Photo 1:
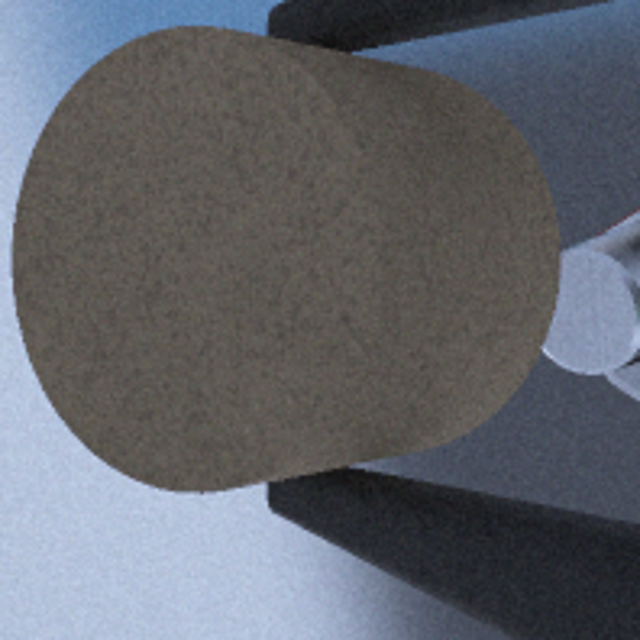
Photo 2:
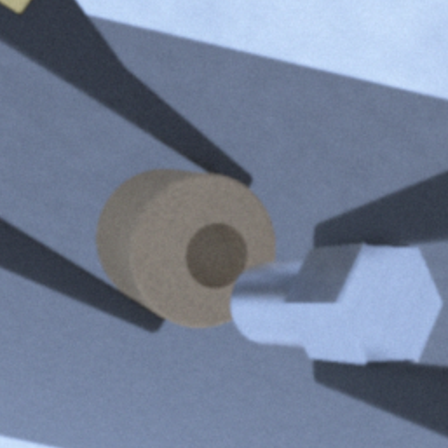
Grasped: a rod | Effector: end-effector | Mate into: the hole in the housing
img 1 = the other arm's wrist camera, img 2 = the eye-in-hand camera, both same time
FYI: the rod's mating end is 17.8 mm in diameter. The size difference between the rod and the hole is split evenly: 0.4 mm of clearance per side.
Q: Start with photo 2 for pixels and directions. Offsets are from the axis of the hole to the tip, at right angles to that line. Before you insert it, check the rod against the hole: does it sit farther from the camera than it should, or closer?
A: Closer
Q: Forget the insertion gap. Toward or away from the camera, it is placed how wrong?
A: Too much toward the camera
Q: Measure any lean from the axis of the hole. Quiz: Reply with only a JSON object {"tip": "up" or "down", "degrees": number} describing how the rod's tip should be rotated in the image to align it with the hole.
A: {"tip": "up", "degrees": 11}
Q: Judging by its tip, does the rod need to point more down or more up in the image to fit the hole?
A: up
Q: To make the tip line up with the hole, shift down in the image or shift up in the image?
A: Up
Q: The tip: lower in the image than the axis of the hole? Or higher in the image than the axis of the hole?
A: Lower
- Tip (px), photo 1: (581, 313)
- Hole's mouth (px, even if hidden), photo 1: (359, 253)
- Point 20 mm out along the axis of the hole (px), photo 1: (443, 254)
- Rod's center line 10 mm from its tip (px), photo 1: (611, 298)
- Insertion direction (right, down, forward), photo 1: [-0.60, 0.01, -0.80]
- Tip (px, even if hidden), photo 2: (264, 303)
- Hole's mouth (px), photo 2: (217, 255)
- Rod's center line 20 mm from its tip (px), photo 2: (313, 303)
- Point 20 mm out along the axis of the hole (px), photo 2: (246, 266)
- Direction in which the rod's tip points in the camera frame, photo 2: [-0.53, 0.03, 0.85]
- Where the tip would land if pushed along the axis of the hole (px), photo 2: (186, 270)
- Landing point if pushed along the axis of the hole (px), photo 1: (400, 325)
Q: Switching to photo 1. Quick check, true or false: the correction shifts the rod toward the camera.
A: False
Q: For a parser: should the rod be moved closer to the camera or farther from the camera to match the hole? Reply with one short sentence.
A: It should be moved farther from the camera.
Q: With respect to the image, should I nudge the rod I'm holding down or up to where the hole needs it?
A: up
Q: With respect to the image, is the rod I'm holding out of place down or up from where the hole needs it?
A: down
